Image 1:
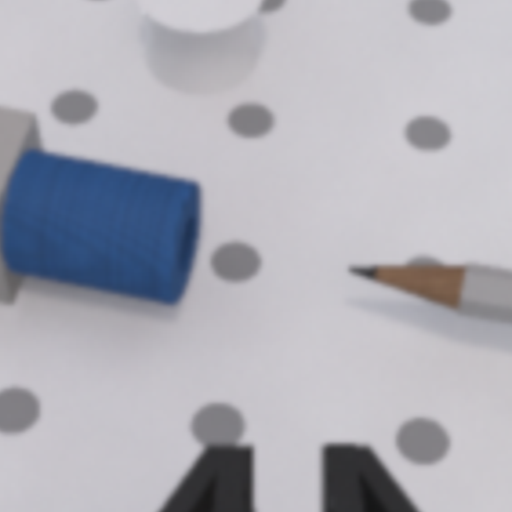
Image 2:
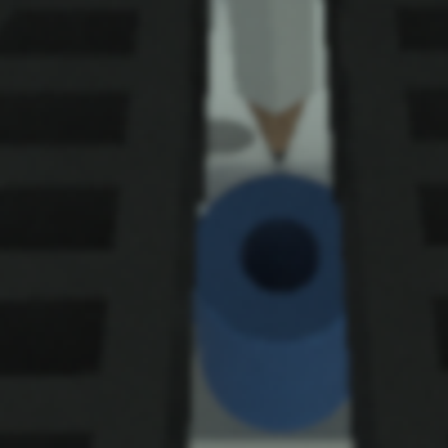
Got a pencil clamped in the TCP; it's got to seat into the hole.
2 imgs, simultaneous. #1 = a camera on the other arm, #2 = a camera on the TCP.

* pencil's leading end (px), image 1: (348, 268)
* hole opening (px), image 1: (186, 244)
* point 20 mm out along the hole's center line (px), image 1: (297, 266)
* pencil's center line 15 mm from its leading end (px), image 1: (434, 283)
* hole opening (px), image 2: (280, 254)
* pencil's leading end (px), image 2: (279, 160)
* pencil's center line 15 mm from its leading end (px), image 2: (276, 95)
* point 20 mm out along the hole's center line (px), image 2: (279, 179)
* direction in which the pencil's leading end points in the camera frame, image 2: [0.02, 0.61, 0.79]
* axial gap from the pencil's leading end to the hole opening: 29 mm
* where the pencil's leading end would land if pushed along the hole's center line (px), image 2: (280, 272)
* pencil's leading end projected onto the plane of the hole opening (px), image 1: (186, 236)
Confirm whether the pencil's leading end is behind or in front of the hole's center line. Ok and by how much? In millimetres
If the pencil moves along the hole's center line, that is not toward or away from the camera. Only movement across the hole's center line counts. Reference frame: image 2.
2 mm in front
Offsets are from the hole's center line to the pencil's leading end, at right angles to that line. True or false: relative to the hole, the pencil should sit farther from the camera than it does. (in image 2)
True
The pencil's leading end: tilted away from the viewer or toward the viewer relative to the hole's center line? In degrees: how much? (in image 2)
2° away
